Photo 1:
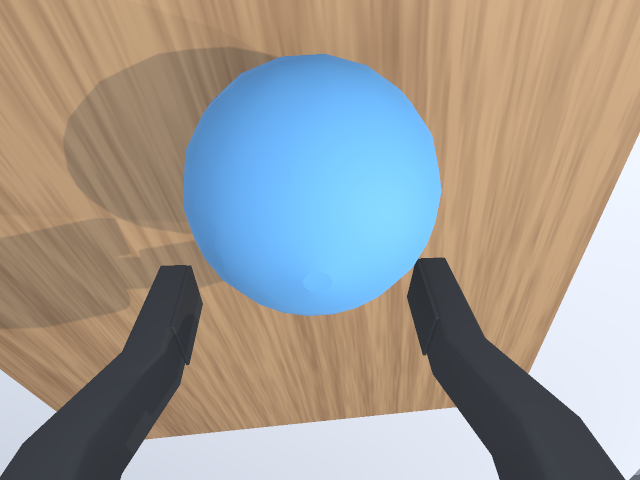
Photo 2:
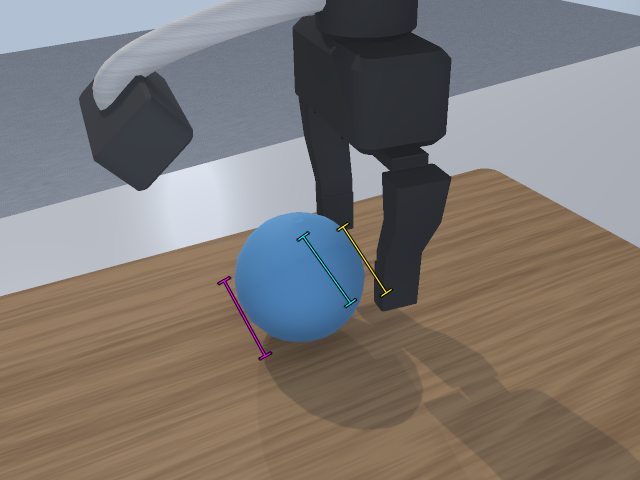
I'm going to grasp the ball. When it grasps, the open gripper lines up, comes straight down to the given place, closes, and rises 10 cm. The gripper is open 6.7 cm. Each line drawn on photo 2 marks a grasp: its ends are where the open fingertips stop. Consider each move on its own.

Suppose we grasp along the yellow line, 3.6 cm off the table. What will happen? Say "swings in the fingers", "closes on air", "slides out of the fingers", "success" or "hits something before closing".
slides out of the fingers

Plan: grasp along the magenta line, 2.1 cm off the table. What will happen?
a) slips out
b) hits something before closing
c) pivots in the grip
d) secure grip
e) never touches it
a
